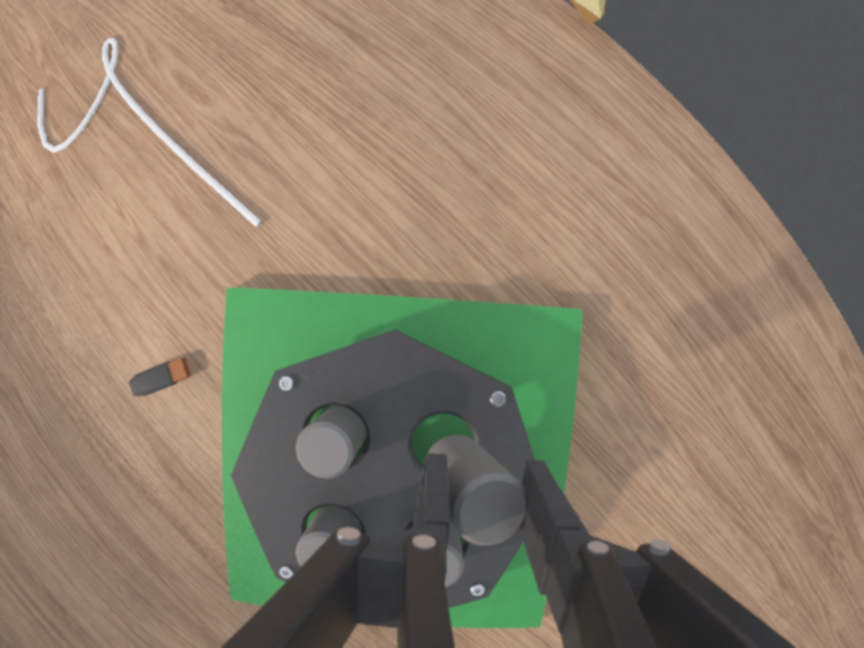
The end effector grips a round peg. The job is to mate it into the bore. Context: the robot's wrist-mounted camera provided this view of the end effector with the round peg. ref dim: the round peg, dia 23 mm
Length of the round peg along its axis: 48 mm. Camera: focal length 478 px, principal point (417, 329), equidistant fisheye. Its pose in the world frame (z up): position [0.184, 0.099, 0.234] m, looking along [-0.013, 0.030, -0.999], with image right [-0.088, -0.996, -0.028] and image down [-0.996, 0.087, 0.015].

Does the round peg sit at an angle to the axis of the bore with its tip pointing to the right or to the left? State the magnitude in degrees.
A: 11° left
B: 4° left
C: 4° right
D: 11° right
A
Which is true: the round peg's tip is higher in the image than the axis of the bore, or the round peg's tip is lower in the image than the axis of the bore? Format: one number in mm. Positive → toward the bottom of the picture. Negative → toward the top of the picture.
0
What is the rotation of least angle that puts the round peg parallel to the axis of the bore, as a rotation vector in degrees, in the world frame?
[-11, 2, 0]
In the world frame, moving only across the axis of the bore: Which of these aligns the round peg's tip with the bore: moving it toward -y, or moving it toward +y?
+y
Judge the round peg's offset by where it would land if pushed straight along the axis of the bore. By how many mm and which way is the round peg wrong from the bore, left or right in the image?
3 mm right
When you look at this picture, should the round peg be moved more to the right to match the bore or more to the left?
left
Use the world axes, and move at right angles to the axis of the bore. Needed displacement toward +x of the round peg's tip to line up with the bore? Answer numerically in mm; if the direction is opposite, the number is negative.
1
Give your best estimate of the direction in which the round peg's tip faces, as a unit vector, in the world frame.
[0.03, 0.19, -0.98]
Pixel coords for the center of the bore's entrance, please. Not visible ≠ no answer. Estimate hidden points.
(443, 445)
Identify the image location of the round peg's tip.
(453, 463)
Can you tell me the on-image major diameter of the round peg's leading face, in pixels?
52 px
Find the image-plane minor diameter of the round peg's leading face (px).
47 px
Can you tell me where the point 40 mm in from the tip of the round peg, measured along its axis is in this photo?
(484, 501)
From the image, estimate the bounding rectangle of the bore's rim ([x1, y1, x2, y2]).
[411, 414, 474, 475]
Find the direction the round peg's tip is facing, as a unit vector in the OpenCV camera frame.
[-0.16, -0.03, 0.99]
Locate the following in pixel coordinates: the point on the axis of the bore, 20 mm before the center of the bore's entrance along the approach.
(444, 458)
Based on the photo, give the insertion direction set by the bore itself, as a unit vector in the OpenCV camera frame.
[0.03, -0.02, 1.00]
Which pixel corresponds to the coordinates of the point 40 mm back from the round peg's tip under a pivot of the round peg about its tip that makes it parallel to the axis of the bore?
(460, 501)
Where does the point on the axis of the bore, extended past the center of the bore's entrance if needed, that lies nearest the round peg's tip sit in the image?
(445, 462)
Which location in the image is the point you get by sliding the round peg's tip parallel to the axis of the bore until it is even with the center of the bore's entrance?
(451, 445)
